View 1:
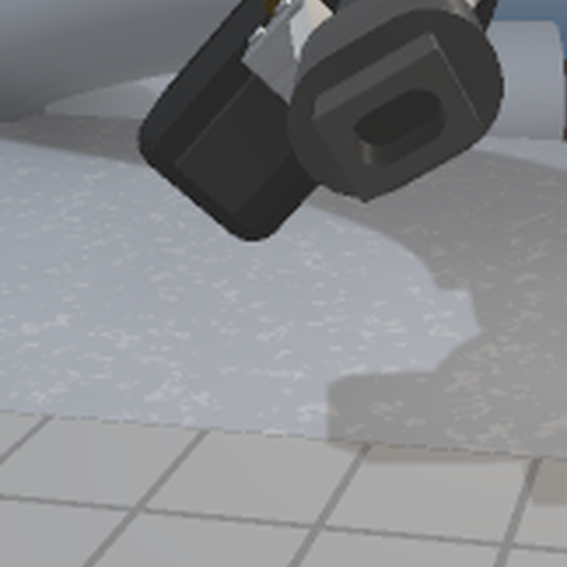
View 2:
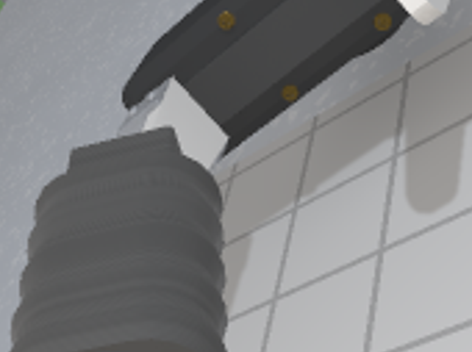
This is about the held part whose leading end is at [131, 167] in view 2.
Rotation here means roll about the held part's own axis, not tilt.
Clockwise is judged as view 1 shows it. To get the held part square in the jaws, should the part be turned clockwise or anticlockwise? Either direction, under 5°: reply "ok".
anticlockwise
